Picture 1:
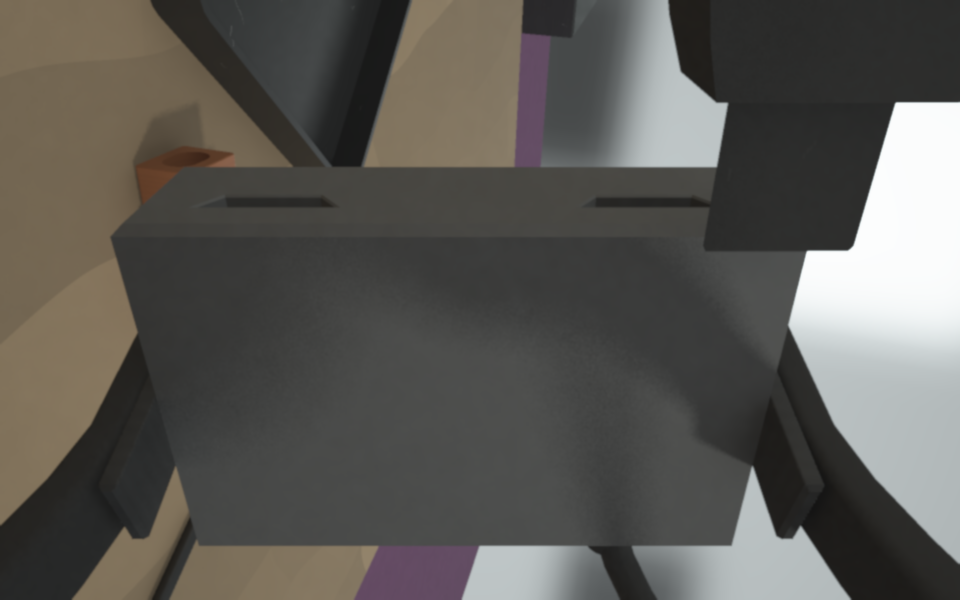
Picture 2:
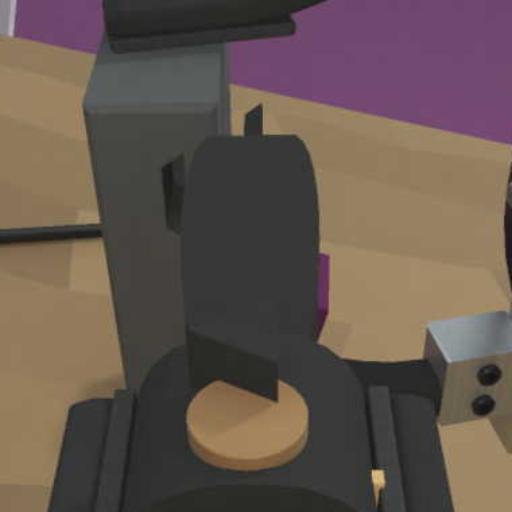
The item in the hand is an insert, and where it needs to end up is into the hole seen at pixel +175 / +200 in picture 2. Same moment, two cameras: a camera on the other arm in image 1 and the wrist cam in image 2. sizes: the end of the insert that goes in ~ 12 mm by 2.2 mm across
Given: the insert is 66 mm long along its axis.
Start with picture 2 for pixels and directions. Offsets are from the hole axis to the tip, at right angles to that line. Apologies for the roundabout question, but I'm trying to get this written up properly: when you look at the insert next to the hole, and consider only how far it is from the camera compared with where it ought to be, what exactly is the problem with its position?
It's too close to the camera

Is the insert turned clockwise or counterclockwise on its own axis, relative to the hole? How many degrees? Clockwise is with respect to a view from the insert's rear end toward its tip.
0°

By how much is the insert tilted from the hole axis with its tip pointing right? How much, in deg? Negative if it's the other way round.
0
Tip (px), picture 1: [772, 245]
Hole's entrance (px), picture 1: [647, 200]
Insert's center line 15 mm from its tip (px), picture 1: [816, 52]
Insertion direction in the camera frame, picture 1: [0.00, 0.87, 0.50]
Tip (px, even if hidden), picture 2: [254, 145]
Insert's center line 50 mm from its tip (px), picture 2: [251, 426]
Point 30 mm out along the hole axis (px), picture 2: [157, 347]
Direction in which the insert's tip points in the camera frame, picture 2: [-0.01, -0.69, 0.73]
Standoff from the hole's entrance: 0.3 mm
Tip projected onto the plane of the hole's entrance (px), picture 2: [254, 144]
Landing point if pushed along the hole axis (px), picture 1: [771, 249]

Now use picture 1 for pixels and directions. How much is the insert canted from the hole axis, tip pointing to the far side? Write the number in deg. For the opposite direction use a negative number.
0
